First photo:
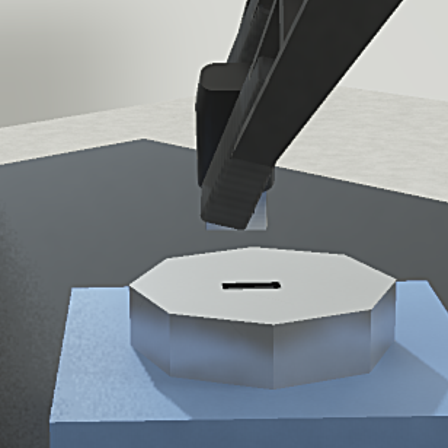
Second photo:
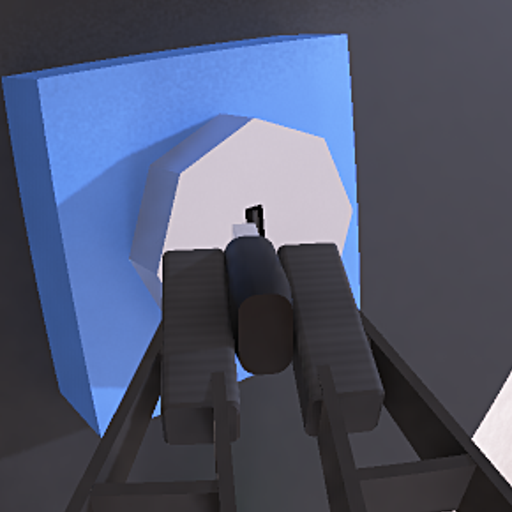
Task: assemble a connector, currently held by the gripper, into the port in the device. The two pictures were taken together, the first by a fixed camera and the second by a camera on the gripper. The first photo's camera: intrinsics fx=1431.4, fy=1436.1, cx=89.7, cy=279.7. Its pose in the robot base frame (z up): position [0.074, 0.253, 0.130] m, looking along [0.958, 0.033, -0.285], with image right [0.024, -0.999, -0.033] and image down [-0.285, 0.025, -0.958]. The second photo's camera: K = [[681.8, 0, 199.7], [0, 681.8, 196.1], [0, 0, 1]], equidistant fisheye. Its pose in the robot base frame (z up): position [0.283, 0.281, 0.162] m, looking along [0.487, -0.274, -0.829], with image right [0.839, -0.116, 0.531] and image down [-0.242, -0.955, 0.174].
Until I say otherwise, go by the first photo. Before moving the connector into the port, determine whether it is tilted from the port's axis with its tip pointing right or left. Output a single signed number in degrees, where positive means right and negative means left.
-0.2
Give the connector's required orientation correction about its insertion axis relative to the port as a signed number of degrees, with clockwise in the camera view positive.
-4.1°
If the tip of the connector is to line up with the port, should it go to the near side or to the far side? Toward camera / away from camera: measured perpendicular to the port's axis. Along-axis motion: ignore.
far side
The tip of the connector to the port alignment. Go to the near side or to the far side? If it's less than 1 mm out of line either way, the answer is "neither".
far side
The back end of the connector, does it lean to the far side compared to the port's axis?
no
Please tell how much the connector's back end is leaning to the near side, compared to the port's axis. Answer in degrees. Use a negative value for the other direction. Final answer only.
30.8
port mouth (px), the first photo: (251, 285)
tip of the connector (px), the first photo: (236, 222)
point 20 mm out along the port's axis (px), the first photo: (251, 193)
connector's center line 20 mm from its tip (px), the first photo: (235, 147)
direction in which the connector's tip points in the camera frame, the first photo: [0.08, 0.68, 0.73]
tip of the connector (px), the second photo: (244, 252)
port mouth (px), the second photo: (255, 232)
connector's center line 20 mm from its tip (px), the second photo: (254, 291)
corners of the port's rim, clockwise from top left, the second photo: (244, 208), (262, 203), (266, 254), (249, 260)
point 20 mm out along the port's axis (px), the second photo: (313, 252)
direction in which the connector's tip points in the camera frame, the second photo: [-0.02, -0.24, 0.97]
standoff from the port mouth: 0.0179 m
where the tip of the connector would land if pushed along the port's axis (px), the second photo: (195, 232)
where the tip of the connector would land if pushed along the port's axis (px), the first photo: (236, 308)
